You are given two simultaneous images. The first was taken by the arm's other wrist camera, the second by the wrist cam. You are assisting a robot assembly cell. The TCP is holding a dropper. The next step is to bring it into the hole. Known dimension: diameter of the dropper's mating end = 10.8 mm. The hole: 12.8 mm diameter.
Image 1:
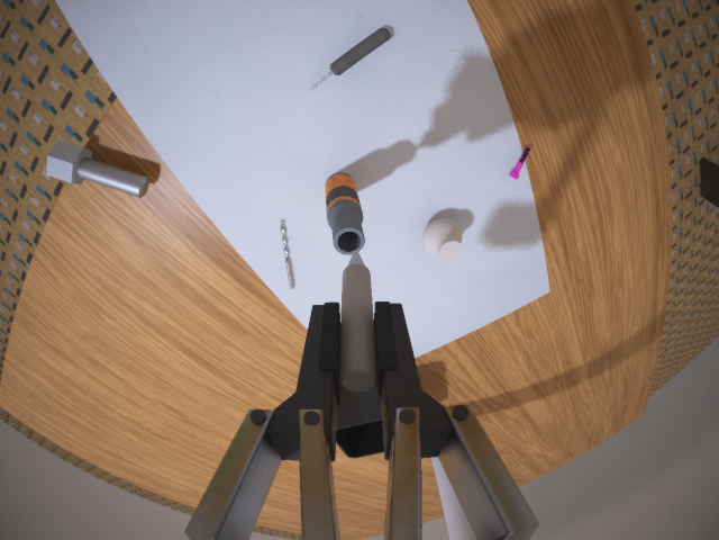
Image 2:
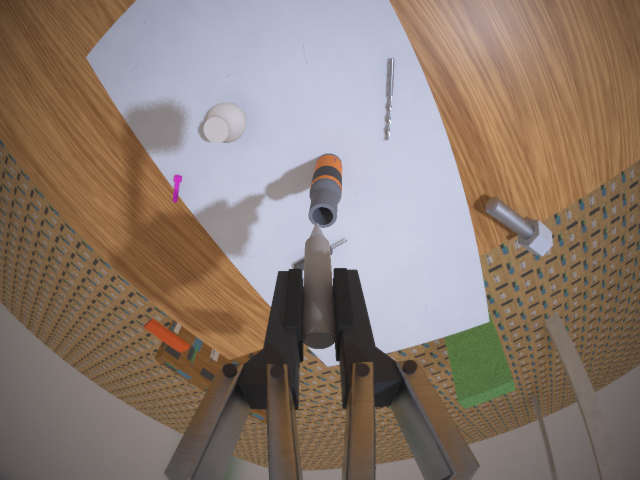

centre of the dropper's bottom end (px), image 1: [356, 251]
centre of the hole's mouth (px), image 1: [349, 241]
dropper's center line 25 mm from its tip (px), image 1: [356, 281]
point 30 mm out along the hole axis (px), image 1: [354, 274]
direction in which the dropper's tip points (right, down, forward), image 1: [-0.02, -0.59, 0.81]
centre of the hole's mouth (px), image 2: [322, 216]
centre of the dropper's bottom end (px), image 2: [316, 224]
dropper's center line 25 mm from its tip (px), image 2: [317, 251]
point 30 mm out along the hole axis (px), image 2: [318, 246]
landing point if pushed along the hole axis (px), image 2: [318, 215]
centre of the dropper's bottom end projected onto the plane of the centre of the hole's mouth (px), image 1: [354, 241]
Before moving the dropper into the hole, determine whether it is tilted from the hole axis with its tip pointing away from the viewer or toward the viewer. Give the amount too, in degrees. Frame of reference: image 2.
away, 1°
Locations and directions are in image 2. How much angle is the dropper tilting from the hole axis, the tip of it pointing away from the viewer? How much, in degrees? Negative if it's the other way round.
1
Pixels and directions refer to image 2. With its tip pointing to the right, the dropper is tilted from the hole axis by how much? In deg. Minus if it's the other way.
-5
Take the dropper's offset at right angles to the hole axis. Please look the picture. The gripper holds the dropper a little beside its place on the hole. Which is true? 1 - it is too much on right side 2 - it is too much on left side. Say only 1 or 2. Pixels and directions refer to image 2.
2
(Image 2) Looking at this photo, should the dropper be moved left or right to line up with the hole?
It should be moved right.
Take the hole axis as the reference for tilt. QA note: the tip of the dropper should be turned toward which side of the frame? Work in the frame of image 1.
Left
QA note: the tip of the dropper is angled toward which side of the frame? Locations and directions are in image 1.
Right
